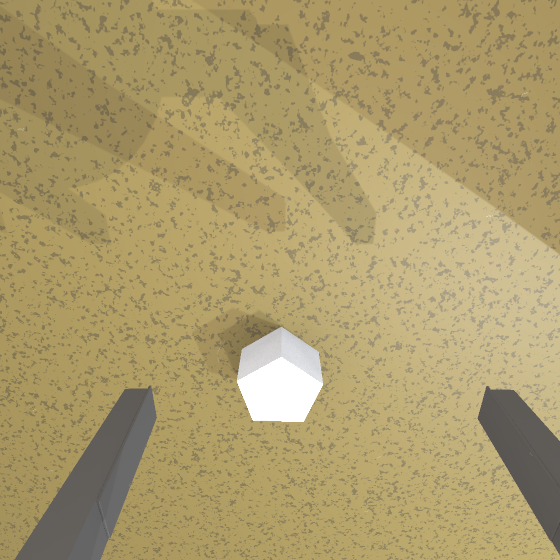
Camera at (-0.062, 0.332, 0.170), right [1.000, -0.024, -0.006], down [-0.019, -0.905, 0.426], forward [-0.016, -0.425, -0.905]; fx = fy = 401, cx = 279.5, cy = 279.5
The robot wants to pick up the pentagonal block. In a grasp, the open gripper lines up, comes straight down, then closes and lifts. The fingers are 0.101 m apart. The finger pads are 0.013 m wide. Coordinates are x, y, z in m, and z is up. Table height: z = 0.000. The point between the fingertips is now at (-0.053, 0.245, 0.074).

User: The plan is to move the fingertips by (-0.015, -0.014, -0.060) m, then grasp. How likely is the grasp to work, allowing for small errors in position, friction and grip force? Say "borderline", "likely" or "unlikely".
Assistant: unlikely

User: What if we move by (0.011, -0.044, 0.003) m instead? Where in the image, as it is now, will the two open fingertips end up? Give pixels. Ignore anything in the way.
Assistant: (203, 505) and (494, 506)

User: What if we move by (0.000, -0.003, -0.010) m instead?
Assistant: (164, 388) and (466, 389)

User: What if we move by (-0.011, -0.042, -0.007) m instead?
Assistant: (146, 477) and (420, 478)

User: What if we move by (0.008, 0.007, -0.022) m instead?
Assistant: (192, 342) and (480, 343)
